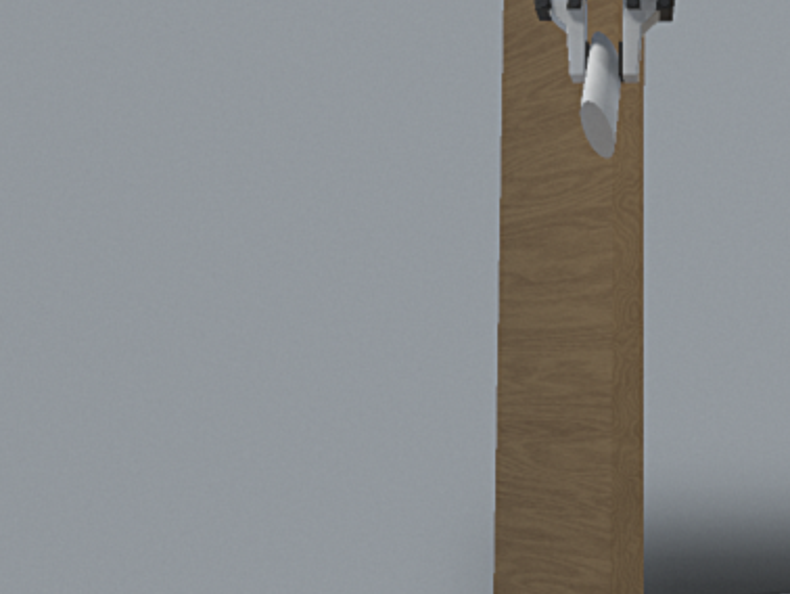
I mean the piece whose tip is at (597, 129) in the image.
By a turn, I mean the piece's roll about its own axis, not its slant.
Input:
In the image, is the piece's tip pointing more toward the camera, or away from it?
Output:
toward
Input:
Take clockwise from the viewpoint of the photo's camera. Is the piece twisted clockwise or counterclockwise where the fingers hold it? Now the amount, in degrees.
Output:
counterclockwise, 20°
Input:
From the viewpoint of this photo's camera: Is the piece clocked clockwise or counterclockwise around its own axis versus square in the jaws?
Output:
counterclockwise
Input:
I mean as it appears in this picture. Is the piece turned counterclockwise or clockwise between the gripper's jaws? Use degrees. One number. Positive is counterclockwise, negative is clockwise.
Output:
+20
